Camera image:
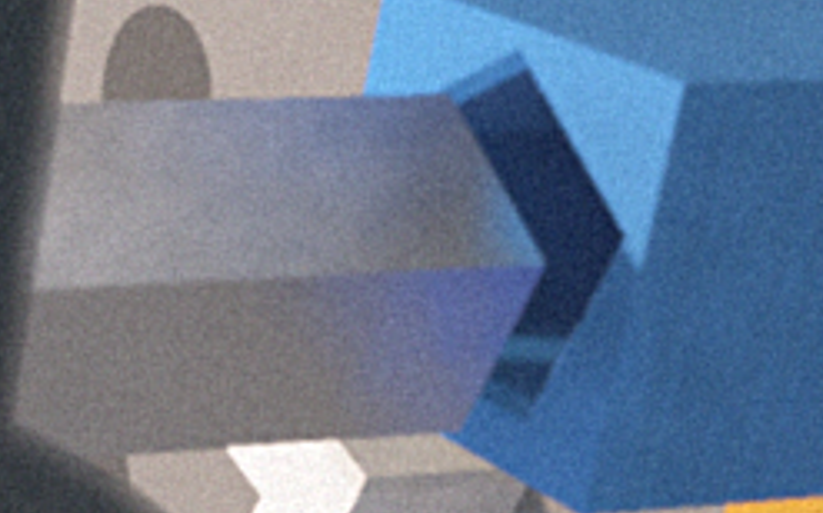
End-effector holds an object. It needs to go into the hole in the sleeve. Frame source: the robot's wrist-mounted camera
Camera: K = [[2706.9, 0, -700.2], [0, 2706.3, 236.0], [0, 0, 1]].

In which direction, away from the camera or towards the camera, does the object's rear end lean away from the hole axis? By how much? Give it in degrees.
0 degrees

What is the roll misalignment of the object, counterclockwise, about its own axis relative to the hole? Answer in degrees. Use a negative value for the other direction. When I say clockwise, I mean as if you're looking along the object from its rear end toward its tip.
1

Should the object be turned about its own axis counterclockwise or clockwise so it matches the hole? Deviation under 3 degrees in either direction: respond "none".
none

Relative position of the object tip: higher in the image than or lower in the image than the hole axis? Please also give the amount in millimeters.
lower, 1.6 mm

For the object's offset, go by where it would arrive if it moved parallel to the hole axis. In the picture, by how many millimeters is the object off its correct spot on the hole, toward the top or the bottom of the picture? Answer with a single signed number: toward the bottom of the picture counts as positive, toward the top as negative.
+1.6 mm

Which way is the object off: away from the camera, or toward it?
toward
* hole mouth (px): x=479, y=234
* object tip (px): x=415, y=262
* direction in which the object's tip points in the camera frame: [0.95, -0.04, 0.30]
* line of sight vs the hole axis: 49 degrees
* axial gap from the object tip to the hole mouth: 6.6 mm
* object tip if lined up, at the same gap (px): x=393, y=238
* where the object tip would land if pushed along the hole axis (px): x=503, y=258
